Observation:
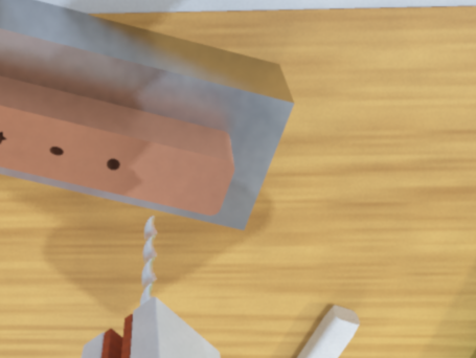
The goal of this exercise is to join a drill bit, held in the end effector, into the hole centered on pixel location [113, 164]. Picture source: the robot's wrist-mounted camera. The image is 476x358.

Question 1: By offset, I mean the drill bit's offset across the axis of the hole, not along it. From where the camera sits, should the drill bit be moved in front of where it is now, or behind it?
in front
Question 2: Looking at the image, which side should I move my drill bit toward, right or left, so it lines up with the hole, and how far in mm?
Left, 10.8 mm
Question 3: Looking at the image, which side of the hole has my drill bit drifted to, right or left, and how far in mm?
Right, 10.8 mm
